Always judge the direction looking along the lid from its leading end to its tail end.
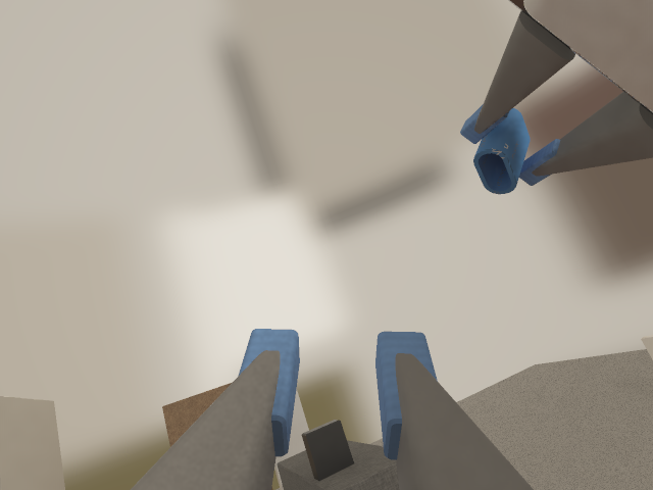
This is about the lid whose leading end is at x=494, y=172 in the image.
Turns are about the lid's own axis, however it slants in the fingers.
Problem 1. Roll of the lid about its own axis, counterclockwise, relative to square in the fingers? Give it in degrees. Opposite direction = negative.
-30
